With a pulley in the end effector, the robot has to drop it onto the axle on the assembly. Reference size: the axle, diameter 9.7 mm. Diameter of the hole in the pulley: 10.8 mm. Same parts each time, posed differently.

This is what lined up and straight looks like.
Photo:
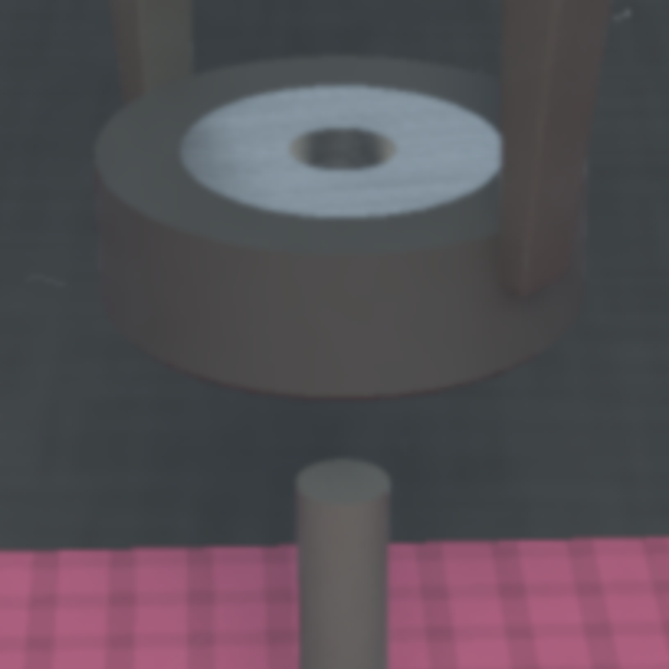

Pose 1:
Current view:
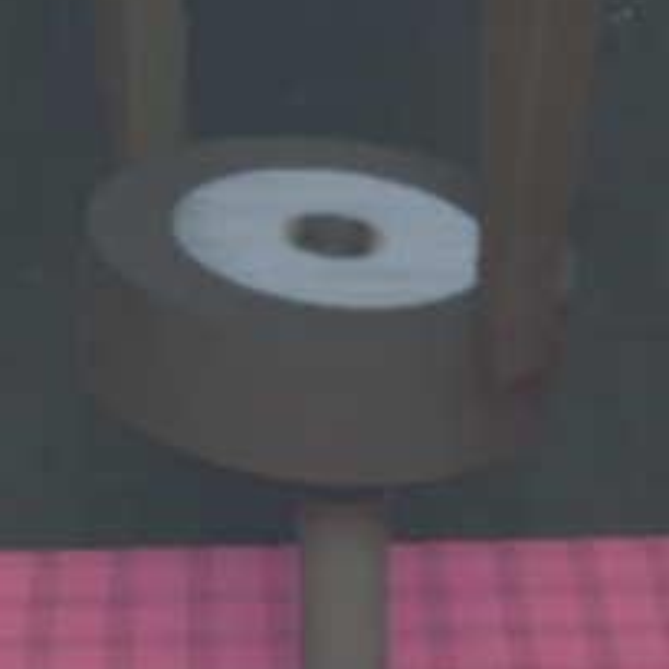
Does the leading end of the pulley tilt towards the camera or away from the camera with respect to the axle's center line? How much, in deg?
Towards, 1°

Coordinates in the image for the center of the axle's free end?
(343, 481)

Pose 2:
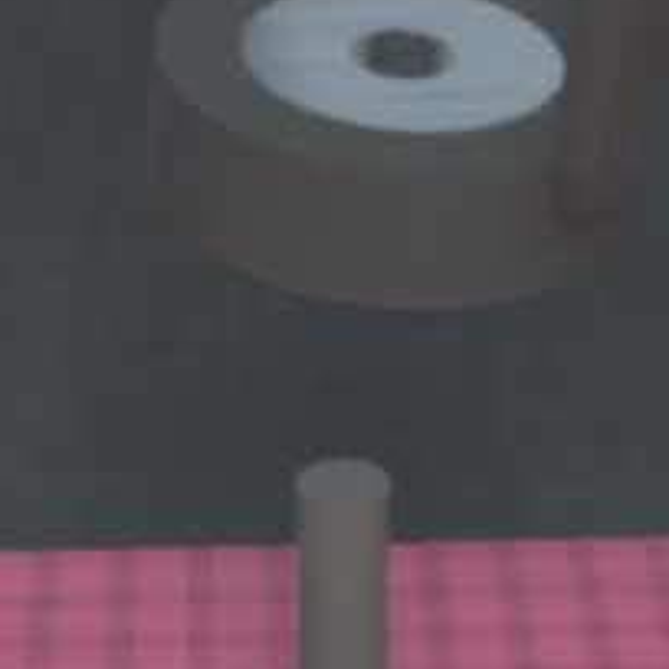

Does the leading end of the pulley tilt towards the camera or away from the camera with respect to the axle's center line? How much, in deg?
Away, 5°

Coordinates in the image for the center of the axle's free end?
(343, 481)

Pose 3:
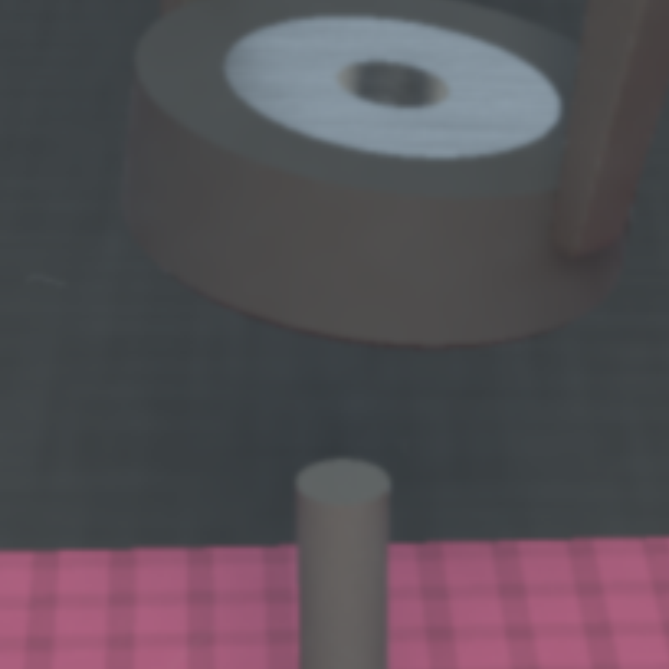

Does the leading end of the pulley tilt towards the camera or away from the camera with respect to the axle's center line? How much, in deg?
Away, 1°

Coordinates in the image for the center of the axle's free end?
(343, 481)
